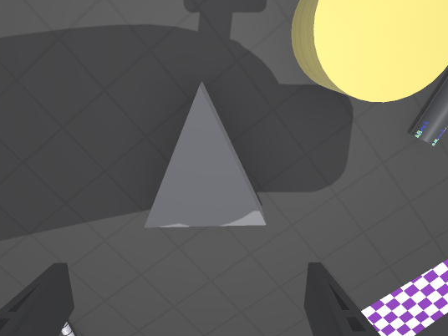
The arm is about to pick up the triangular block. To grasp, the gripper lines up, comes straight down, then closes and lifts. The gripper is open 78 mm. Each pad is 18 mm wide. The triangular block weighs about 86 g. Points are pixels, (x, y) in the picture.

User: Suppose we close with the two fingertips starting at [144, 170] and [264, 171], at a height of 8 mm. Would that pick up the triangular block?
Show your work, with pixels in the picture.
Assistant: Way in: clear.
The fingers overlap it by 21 mm from their tips.
Width at the pads: 57 mm
Once gripped, the pads press on it about 25° from head-on.
Weight: about 86 g
Center of mass: [204, 175], 1 mm horizontally from the middle of where it's gripped
The pads can hold that.
Answer: Yes.
